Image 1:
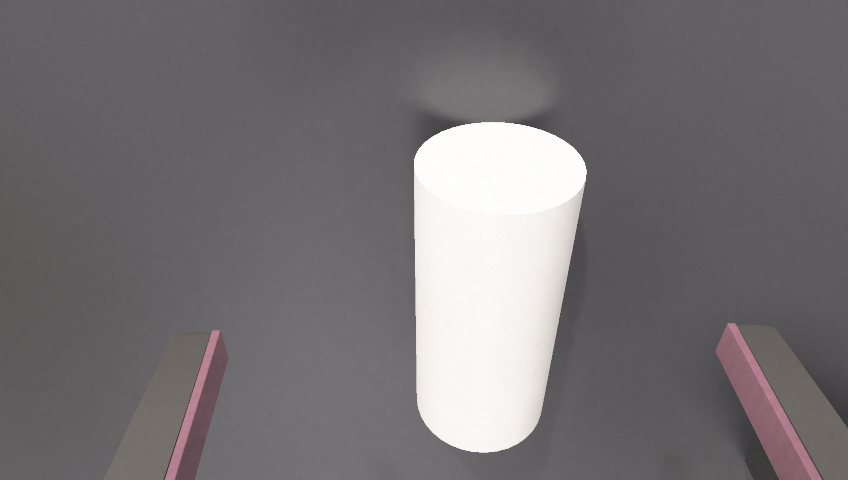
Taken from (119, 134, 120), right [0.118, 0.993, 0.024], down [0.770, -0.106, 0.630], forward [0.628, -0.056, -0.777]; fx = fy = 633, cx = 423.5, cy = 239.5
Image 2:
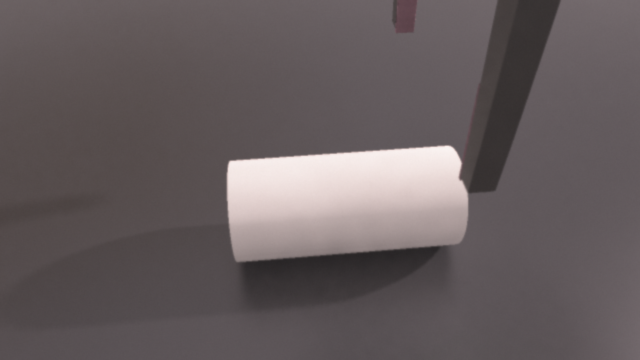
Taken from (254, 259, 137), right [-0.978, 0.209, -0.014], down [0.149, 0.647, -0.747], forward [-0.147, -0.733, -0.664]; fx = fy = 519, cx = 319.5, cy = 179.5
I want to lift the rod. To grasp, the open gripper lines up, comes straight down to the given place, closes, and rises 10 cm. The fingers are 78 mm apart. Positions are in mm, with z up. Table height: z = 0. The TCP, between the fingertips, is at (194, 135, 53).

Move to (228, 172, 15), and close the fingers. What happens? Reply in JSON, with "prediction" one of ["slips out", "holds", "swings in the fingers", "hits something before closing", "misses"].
{"prediction": "hits something before closing"}

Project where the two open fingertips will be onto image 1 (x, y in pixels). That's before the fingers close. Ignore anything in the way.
(464, 300) and (795, 296)
